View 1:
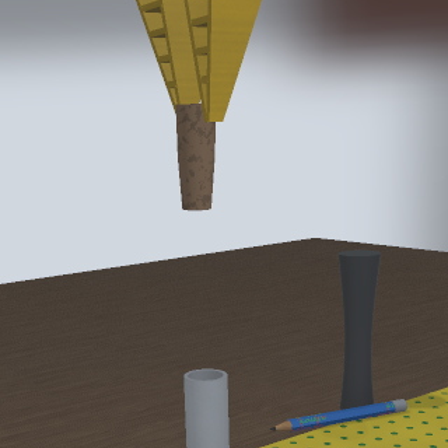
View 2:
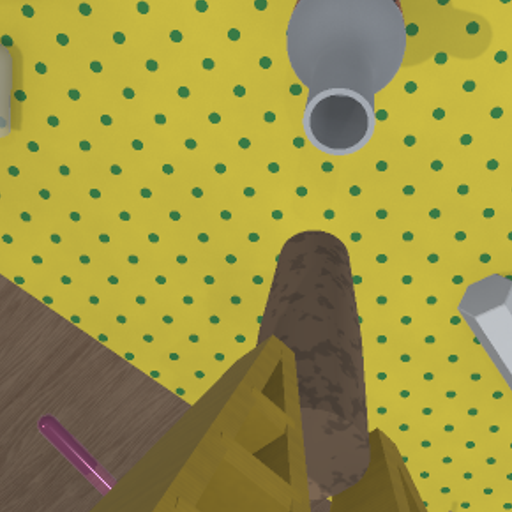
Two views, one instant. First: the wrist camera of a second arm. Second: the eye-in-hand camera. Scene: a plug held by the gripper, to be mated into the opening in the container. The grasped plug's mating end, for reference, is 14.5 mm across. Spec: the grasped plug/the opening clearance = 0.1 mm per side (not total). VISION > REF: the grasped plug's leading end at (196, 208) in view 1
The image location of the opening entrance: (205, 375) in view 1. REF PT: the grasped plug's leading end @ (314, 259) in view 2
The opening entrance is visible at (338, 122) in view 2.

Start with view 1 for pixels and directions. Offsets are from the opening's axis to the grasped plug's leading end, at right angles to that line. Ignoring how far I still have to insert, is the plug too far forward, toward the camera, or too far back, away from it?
It's too far back.
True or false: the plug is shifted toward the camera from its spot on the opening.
False
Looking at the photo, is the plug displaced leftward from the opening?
Yes
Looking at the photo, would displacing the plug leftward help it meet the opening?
No
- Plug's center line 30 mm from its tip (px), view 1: (196, 130)
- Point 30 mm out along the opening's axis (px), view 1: (203, 303)
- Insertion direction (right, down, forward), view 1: [0.05, 0.97, 0.25]
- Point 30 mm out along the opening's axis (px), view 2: (334, 174)
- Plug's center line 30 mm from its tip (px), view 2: (306, 394)
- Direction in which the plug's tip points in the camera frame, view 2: [0.03, -0.49, 0.87]
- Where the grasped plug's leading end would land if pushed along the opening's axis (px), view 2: (331, 112)
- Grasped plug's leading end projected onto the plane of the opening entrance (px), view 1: (202, 373)
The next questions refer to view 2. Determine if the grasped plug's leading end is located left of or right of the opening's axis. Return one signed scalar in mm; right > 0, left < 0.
-2.1
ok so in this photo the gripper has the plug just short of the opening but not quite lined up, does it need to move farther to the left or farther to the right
farther to the right
